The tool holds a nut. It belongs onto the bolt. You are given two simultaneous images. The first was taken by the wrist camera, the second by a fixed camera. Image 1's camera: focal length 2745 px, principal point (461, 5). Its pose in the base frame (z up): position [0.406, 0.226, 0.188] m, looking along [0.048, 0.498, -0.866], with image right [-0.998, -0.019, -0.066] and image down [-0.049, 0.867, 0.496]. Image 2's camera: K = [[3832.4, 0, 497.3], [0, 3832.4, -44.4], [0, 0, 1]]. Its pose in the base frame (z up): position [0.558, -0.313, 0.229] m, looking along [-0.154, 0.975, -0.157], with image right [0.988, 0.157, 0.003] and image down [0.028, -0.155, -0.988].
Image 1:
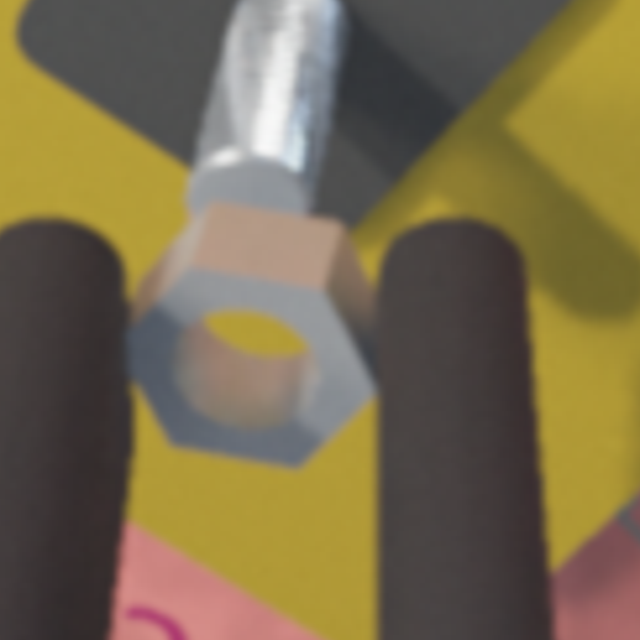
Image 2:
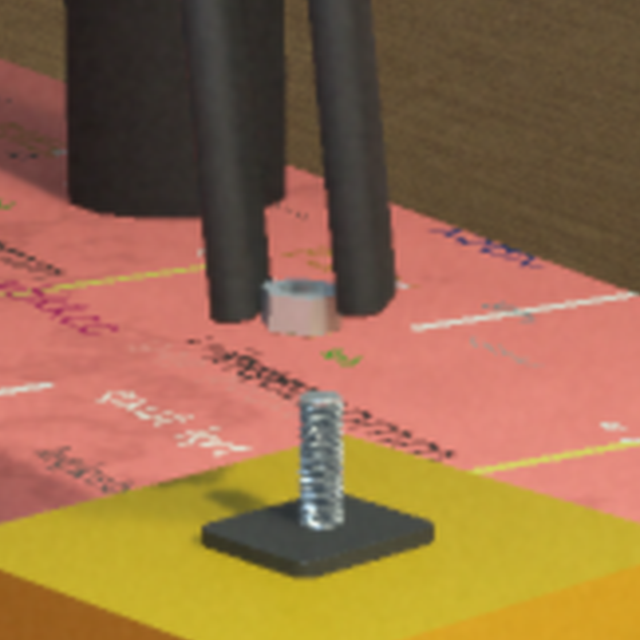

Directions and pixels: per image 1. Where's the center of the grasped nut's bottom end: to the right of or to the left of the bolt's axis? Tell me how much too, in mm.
2.4 mm right
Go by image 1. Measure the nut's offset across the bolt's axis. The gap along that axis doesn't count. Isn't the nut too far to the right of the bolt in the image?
Yes
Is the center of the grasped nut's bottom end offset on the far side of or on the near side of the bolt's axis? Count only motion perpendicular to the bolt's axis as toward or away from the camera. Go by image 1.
near side
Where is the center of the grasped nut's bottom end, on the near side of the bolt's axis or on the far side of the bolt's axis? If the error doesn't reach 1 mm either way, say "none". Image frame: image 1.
near side
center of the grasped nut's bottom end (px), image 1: (266, 299)
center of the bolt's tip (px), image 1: (247, 205)
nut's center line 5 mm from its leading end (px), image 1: (251, 350)
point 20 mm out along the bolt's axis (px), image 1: (199, 404)
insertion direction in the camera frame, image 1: [0.07, -0.50, 0.87]
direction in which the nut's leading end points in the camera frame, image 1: [0.11, -0.49, 0.87]
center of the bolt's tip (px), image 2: (320, 396)
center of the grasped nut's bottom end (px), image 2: (301, 326)
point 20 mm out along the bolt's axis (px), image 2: (320, 284)
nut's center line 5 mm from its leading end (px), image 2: (302, 298)
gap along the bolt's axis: 13.0 mm
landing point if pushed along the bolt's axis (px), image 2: (301, 398)
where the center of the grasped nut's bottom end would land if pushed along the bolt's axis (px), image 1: (293, 176)
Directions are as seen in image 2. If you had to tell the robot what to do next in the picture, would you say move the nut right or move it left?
I'd say move it right.
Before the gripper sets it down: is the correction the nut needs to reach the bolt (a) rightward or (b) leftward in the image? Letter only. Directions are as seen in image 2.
a
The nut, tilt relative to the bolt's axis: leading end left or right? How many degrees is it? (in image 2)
3 degrees left
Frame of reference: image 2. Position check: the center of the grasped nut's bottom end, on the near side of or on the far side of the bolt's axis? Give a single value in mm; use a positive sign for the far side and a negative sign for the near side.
-1.7
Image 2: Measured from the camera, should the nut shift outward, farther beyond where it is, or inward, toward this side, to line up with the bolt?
Outward
